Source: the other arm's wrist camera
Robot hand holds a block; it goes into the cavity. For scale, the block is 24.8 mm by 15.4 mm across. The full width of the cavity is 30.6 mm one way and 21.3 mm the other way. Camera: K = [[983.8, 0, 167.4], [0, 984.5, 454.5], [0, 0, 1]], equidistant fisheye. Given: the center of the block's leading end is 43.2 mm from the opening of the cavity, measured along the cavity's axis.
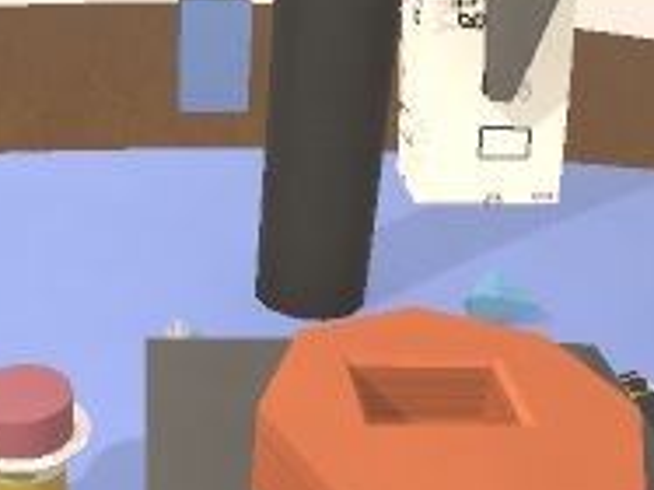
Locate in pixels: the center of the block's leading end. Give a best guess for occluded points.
[475, 189]
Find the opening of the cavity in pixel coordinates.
[438, 388]
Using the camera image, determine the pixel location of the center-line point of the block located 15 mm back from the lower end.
[481, 106]
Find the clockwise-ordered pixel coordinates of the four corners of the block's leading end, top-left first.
[403, 175], [526, 176], [550, 205], [418, 205]
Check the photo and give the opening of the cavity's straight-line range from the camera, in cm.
19.5 cm
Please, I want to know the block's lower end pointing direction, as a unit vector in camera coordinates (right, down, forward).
[0.06, 0.80, 0.59]
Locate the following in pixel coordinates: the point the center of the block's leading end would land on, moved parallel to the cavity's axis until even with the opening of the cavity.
[436, 397]
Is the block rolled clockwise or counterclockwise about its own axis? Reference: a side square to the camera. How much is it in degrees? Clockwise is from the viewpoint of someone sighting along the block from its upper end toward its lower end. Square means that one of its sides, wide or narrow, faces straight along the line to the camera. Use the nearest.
16 degrees counterclockwise
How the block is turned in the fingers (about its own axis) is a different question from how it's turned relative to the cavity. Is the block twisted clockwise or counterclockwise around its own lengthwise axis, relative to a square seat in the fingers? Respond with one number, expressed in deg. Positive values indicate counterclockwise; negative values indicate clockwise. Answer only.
0
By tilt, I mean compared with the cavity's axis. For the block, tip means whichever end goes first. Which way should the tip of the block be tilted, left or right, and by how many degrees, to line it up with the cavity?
Left, 5 degrees
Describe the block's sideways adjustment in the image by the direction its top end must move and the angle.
Right, 5°
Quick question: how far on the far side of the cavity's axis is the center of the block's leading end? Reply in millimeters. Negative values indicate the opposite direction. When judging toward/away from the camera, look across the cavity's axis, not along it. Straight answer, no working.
-3.2
